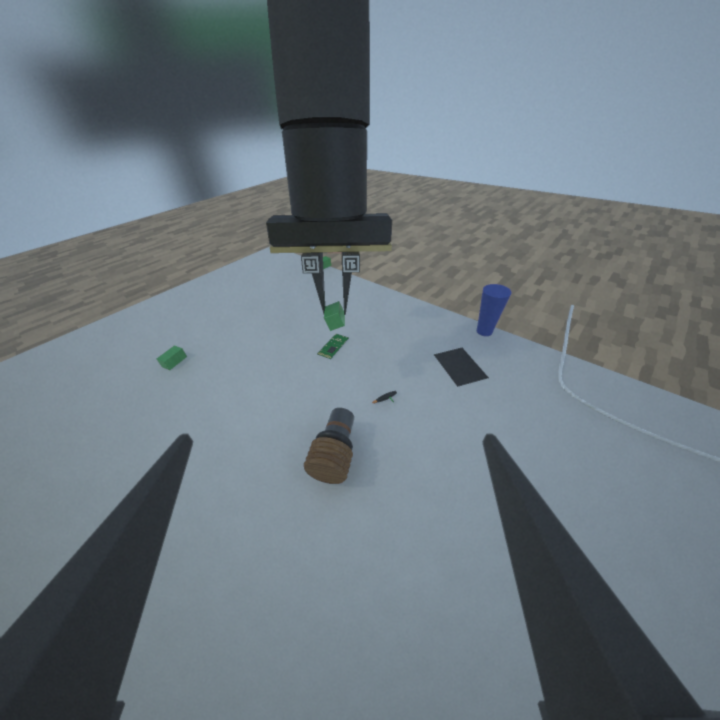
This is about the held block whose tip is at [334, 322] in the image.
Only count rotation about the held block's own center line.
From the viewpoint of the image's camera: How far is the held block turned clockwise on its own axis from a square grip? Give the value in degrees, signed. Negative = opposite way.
-21
